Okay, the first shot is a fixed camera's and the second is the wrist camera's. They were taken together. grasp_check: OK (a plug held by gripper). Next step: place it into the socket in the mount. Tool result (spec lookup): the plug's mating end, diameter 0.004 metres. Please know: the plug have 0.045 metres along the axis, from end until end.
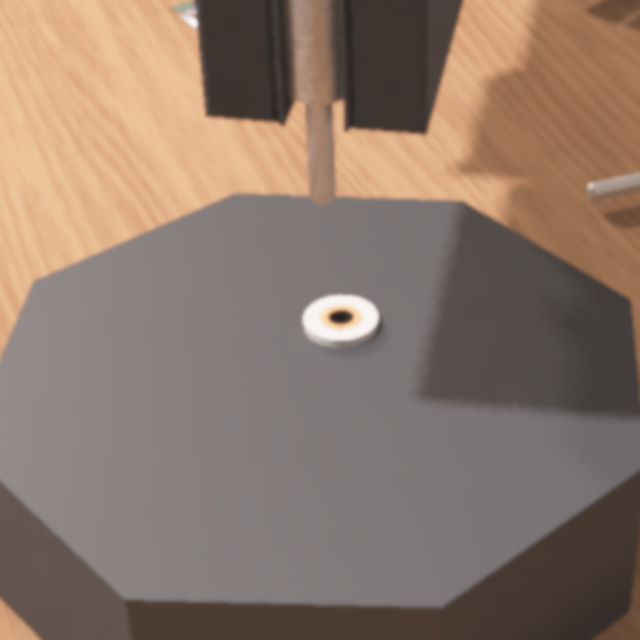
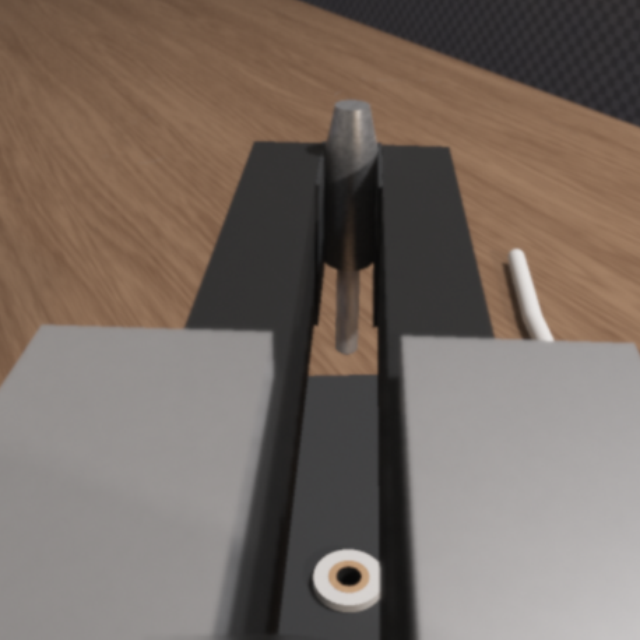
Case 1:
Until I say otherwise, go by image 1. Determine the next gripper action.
Shift the plug 2.1 mm right and 18.1 mm farther from the camera. Then guide it straight in.

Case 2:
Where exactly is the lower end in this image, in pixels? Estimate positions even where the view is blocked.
(322, 199)

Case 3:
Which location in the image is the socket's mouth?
(340, 317)

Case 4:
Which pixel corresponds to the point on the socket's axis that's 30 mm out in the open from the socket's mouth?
(335, 165)

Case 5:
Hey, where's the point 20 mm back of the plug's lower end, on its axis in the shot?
(317, 78)

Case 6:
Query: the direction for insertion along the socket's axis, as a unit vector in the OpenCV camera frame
[-0.04, 0.80, 0.60]

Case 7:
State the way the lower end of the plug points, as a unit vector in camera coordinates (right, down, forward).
[-0.04, 0.80, 0.60]

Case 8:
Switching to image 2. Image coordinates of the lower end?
(346, 350)

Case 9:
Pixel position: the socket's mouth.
(348, 576)

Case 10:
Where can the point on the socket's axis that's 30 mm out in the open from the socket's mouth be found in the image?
(352, 439)

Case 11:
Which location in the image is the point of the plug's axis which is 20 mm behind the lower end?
(348, 249)

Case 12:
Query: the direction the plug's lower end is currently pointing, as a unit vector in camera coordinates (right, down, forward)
[-0.02, 0.90, 0.43]

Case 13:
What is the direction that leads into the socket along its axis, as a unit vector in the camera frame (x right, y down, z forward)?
[-0.02, 0.90, 0.43]

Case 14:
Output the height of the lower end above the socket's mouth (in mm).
35.1

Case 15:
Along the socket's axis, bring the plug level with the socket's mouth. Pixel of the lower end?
(342, 503)

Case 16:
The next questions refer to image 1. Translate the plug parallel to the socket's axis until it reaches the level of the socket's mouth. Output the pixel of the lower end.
(330, 385)

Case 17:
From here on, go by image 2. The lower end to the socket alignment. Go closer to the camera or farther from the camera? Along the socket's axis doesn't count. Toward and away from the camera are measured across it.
Closer

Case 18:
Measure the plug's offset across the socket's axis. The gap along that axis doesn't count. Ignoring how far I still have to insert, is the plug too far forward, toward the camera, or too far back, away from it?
It's too far back.
